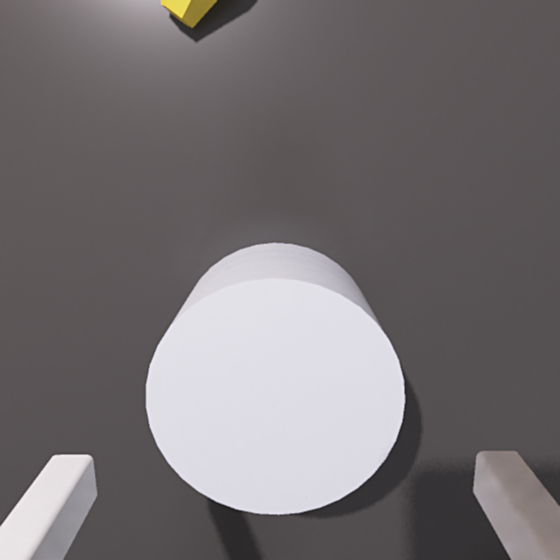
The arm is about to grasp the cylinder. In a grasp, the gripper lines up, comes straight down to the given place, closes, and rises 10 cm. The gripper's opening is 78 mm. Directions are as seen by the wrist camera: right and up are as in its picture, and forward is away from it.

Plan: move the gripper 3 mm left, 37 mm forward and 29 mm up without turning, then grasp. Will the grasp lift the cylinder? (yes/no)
yes

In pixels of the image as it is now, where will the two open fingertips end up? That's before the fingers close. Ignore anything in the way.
(134, 321) and (413, 317)

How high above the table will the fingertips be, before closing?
30 mm
